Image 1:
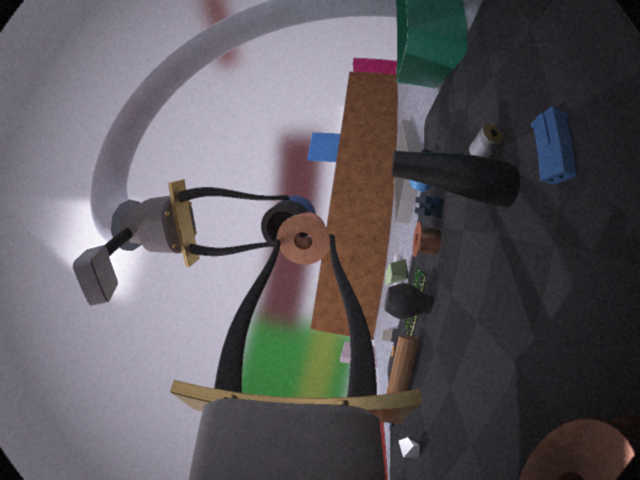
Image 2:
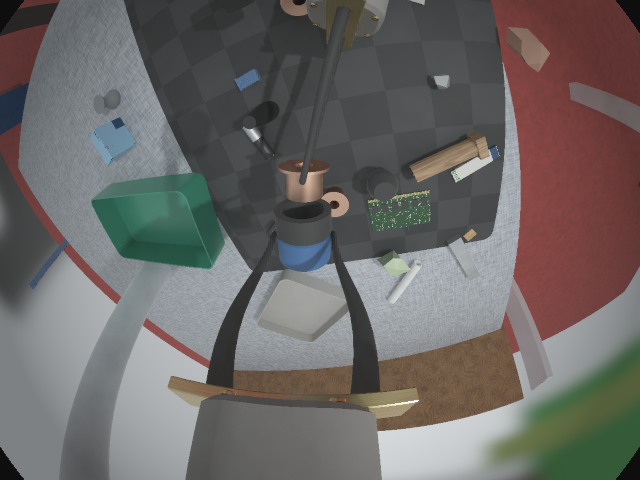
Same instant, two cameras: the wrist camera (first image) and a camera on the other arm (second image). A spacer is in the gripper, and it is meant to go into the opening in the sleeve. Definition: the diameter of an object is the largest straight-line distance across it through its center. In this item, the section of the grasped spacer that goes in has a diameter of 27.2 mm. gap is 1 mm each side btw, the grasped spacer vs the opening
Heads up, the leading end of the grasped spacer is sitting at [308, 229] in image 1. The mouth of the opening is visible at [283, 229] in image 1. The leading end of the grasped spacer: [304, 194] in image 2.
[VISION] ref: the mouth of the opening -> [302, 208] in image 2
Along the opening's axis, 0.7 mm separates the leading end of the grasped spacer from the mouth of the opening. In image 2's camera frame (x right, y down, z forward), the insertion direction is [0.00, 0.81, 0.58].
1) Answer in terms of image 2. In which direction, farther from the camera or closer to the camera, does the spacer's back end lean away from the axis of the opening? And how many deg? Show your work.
If it were straight, the spacer would be seen about 66° from end-on
It's seen about 67° from end-on
Its back end leans 67 - 66 = 1° farther from the camera, so its leading end points closer to the camera
Answer: Farther, 1°

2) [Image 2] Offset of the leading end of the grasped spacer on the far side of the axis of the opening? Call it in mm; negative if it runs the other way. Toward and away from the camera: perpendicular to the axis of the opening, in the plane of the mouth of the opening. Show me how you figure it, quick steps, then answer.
Image 2: leading end at [304, 194], opening at [302, 208]
Image 1: leading end at [308, 229], opening at [283, 229]
Let g be the gap along the axis, d the offset away from image 2's camera, and s the offset to the right in image 2
s ≈ 1.4 mm
In image 2 it looks 10.0 mm out along the axis: 0.89 g + 0.46 d = 10.0
In image 1 it looks -12.7 mm out along the axis: 0.43 g - 0.68 d + 0.59 s = -12.7
Solving: g = 0.7 mm, d = 20.3 mm
Answer: 20.3
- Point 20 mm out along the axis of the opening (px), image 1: [275, 238]
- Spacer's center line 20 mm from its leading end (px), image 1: [303, 239]
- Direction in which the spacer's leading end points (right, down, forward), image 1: [0.11, -0.39, 0.92]
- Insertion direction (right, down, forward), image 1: [0.15, -0.36, 0.92]
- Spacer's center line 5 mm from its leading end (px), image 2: [304, 188]
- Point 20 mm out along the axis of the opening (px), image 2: [301, 180]
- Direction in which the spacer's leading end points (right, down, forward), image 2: [-0.02, 0.83, 0.55]
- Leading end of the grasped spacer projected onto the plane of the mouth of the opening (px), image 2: [304, 195]
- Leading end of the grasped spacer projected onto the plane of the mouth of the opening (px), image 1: [308, 228]

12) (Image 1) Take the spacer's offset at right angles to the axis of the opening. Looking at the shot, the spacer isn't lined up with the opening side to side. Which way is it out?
Right
